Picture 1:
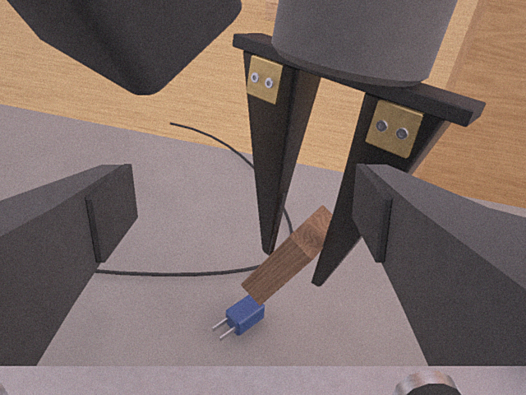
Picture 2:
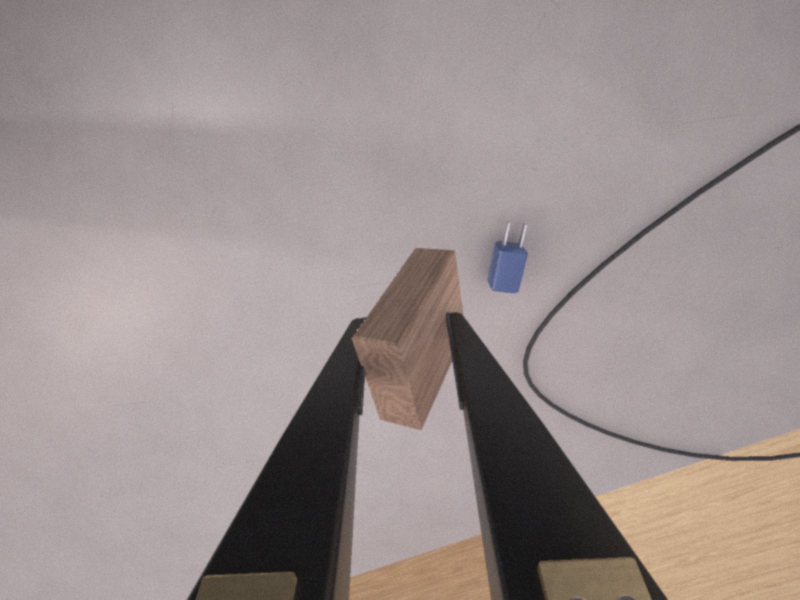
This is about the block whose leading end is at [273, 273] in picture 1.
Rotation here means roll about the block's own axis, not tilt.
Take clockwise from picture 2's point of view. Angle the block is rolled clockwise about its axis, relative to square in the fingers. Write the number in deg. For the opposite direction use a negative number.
24.8
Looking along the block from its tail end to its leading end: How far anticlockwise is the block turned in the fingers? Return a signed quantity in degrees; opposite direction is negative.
24.8
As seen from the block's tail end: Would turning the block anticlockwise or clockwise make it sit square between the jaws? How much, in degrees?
clockwise, 24.8 deg
